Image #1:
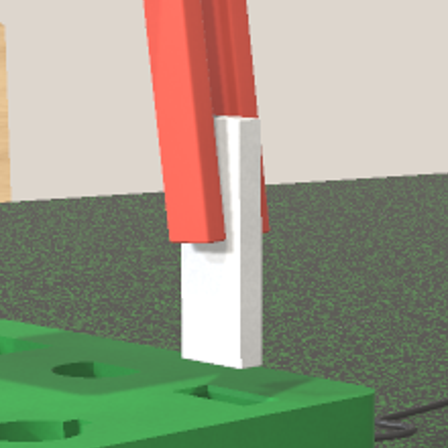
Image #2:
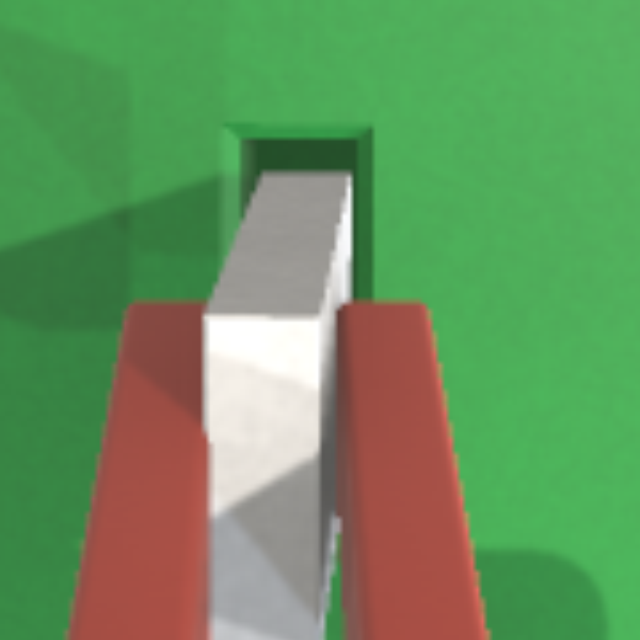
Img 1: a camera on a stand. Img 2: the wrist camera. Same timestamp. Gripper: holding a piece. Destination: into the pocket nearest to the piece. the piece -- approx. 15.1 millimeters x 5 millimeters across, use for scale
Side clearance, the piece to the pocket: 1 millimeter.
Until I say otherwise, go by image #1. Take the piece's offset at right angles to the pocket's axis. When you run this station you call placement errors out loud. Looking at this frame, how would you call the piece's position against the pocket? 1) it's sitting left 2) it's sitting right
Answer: 1
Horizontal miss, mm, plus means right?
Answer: -0.6 mm
